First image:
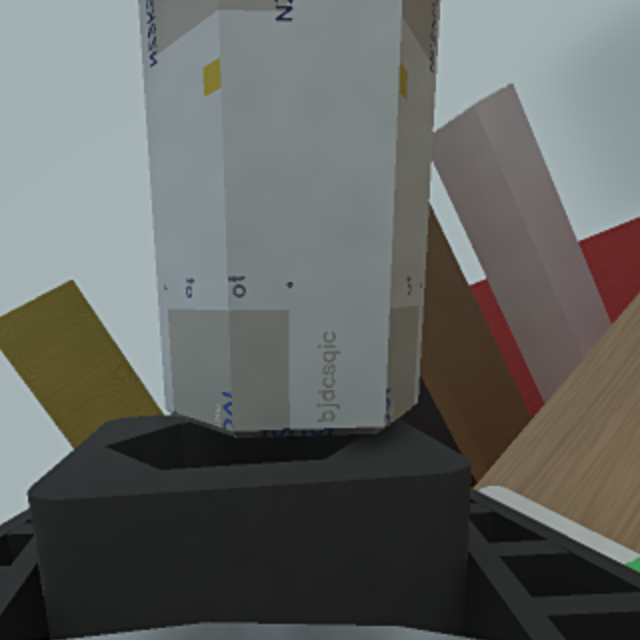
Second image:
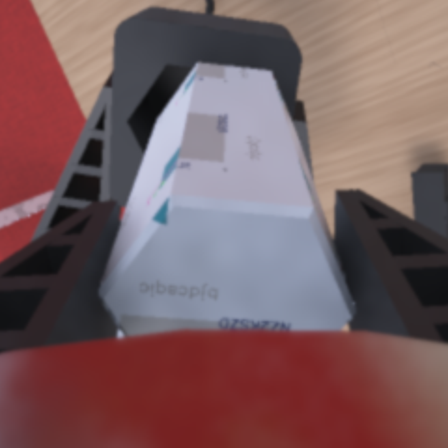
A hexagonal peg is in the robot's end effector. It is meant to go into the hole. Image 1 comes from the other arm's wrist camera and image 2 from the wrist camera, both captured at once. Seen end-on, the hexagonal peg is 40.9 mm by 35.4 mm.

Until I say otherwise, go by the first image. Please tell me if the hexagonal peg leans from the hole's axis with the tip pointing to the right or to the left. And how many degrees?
2.0° left
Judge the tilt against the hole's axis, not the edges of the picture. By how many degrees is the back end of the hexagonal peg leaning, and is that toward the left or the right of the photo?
2.0°, toward the right.
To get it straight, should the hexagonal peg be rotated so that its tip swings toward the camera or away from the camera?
Toward the camera
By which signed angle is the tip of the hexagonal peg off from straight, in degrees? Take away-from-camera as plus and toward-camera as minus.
+2.0°
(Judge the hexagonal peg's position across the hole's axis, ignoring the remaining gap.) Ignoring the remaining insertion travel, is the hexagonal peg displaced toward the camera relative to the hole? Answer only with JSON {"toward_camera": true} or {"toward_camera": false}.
{"toward_camera": false}
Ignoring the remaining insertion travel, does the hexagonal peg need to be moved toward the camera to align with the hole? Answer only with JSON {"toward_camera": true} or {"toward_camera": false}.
{"toward_camera": true}
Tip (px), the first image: (294, 413)
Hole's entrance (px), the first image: (240, 437)
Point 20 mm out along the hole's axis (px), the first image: (232, 305)
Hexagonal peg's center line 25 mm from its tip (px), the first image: (293, 247)
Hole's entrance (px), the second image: (197, 130)
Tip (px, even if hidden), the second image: (228, 126)
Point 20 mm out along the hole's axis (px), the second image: (192, 151)
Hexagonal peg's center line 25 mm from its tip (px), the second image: (228, 157)
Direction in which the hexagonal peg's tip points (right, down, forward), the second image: [-0.06, -0.44, 0.90]
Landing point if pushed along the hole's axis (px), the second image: (228, 123)
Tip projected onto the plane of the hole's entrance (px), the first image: (294, 430)
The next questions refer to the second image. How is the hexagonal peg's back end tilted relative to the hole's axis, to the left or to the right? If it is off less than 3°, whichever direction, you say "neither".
neither
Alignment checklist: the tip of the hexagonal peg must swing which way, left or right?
right
